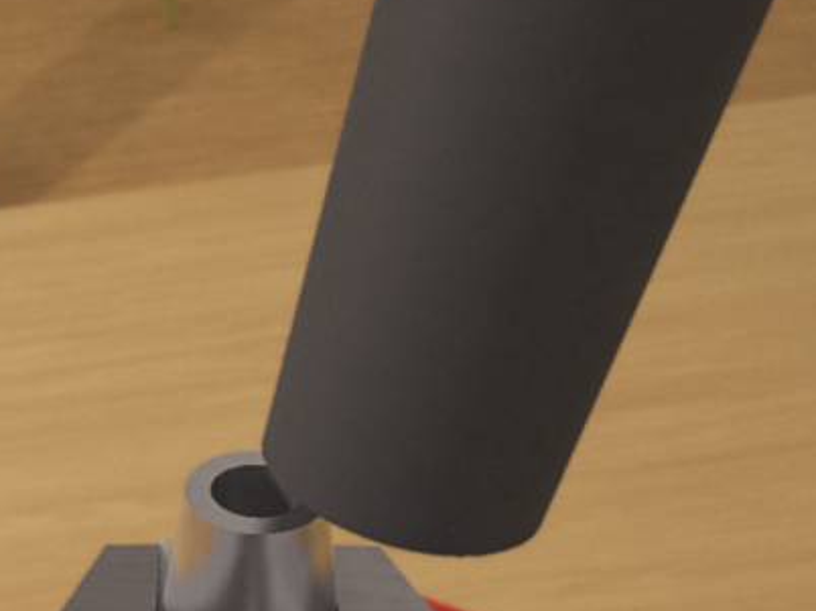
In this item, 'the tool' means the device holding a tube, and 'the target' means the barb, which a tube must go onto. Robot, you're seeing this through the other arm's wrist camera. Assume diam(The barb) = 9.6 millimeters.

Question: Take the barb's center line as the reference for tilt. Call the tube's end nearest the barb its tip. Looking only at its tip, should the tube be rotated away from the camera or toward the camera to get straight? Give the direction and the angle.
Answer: Away from the camera, 6°
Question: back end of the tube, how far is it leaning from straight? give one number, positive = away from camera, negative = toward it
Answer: +6°
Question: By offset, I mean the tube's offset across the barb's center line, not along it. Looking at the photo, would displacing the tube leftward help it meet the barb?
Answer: Yes
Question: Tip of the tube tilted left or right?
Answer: Left
